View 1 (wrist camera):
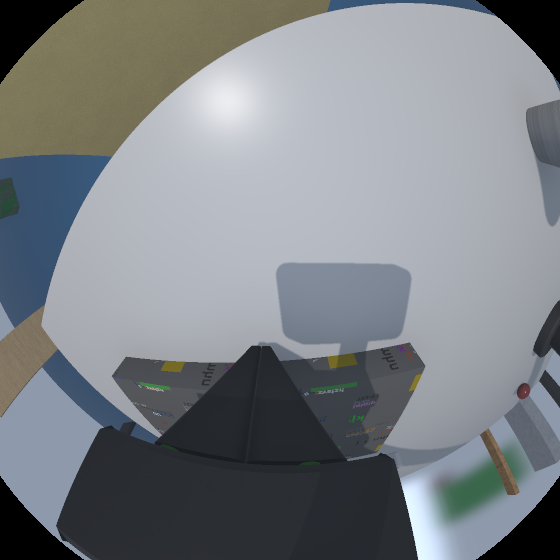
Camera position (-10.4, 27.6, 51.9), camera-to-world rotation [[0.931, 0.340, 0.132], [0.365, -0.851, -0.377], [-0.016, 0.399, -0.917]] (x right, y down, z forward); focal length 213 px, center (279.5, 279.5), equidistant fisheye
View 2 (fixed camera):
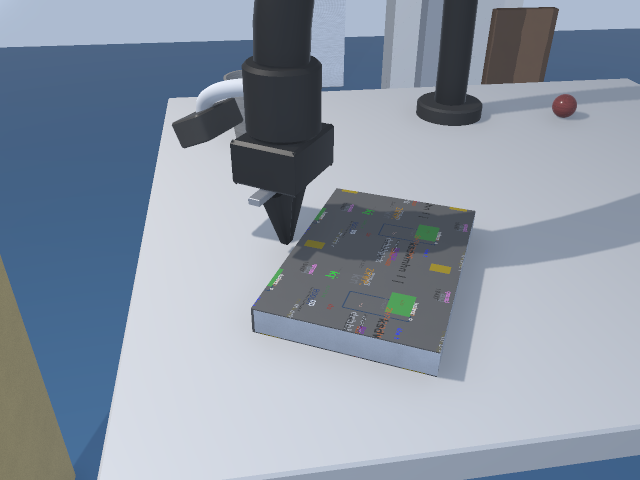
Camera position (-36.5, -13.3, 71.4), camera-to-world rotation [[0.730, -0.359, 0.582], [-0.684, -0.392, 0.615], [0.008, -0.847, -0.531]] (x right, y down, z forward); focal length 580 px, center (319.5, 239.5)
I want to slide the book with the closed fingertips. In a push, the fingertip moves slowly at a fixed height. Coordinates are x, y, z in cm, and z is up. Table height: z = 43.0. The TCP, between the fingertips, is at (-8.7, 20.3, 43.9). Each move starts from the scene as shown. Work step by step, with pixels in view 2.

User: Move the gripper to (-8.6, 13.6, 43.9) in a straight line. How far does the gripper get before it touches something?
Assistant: Path of the gripper's tip: (286, 242) to (341, 274)
Height above the table: 0.9 cm to 0.9 cm
After 1.3 cm, a finger hits the book at (305, 231).
Answer: About 1.3 cm

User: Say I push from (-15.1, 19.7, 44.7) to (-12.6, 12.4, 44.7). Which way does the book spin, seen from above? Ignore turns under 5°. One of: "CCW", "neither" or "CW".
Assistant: Center of mass: (377, 264)
Path: (231, 264) to (315, 292)
Looking along the push, its line passes 6.5 cm right of the center of mass.
Pushing on the right turns it counterclockwise.
Answer: CCW

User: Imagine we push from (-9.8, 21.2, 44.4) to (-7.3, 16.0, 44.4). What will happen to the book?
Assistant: Center of mass: (377, 264)
Path: (271, 237) to (332, 250)
Looking along the push, its line passes 0.2 cm left of the center of mass.
That leaves almost no lever to turn it.
Answer: It slides along with almost no turn.

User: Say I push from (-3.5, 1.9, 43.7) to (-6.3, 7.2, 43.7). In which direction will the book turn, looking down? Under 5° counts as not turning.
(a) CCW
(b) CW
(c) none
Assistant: Center of mass: (377, 264)
Path: (500, 316) to (420, 299)
Looking along the push, its line passes 2.9 cm left of the center of mass.
Pushing on the left turns it clockwise.
Answer: b

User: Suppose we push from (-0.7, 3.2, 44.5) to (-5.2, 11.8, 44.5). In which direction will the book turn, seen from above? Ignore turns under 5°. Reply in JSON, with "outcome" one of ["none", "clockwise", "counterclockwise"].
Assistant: Center of mass: (377, 264)
Path: (507, 284) to (385, 261)
Looking along the push, its line passes 0.2 cm right of the center of mass.
That leaves almost no lever to turn it.
Answer: {"outcome": "none"}

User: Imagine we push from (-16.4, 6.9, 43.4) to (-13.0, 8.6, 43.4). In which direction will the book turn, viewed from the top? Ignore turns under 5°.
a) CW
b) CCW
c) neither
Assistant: Center of mass: (377, 264)
Path: (329, 367) to (346, 332)
Looking along the push, its line passes 0.1 cm right of the center of mass.
That leaves almost no lever to turn it.
Answer: c
